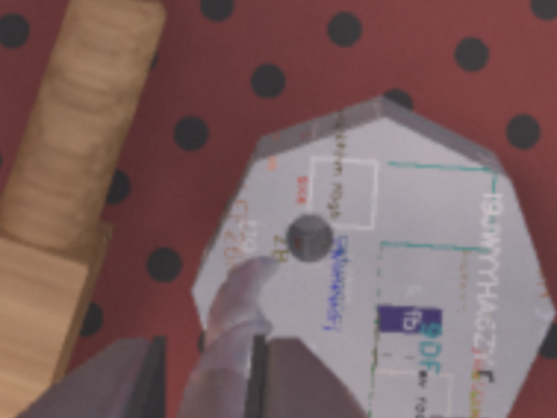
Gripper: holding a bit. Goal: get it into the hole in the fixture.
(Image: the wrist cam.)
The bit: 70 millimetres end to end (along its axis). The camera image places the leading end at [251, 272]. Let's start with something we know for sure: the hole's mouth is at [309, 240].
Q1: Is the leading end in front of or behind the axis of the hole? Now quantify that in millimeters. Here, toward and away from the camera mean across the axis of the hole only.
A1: In front, 10.4 mm

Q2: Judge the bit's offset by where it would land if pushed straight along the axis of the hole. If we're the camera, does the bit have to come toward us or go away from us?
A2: away from us

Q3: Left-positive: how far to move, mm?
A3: -8.6 mm

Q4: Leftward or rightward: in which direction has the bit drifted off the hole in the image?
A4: Leftward
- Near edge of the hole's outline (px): [312, 216]
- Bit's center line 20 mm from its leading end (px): [238, 331]
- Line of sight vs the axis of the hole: 19.1°
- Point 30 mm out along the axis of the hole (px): [306, 309]
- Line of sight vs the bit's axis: 19.6°
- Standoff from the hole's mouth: 45.0 mm
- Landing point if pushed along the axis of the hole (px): [269, 177]
